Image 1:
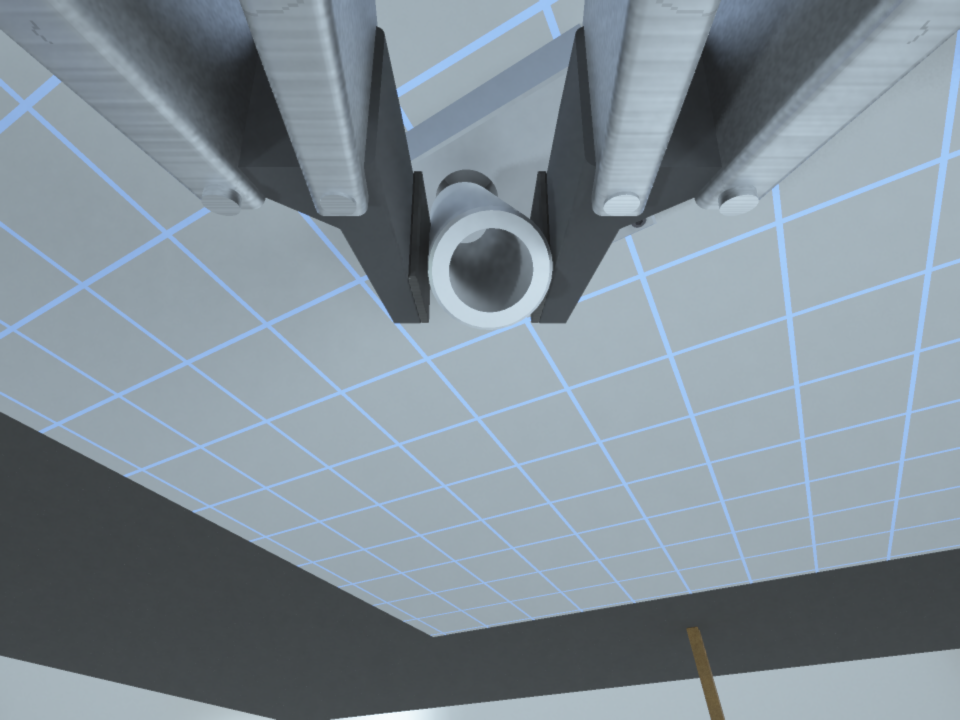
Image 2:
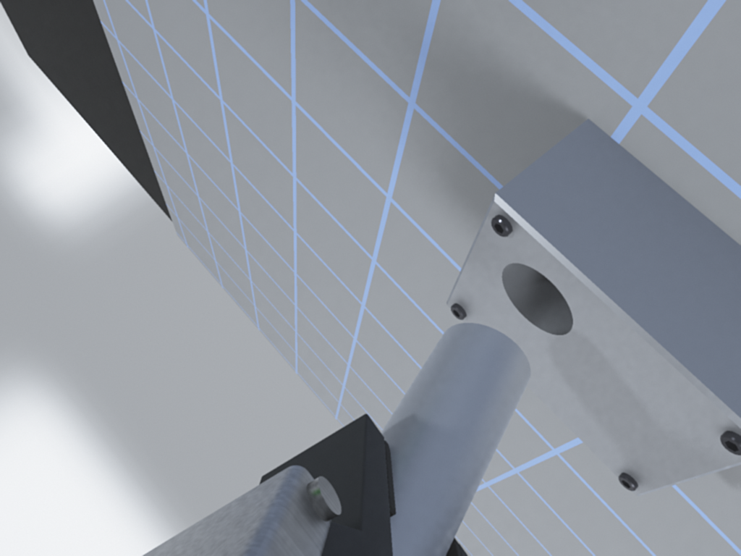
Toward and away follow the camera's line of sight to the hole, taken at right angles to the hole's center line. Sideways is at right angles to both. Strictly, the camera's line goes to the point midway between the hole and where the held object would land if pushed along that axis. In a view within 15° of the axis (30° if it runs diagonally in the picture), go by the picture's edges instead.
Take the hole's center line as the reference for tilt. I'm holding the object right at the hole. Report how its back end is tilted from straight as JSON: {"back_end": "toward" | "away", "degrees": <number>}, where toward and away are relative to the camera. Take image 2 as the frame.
{"back_end": "toward", "degrees": 18.5}
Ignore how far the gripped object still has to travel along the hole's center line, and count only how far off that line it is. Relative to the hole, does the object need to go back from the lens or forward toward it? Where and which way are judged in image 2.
Back from the lens, 5 mm.
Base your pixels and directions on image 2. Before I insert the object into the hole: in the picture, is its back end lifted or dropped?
Dropped
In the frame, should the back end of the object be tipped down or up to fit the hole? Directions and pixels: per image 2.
up
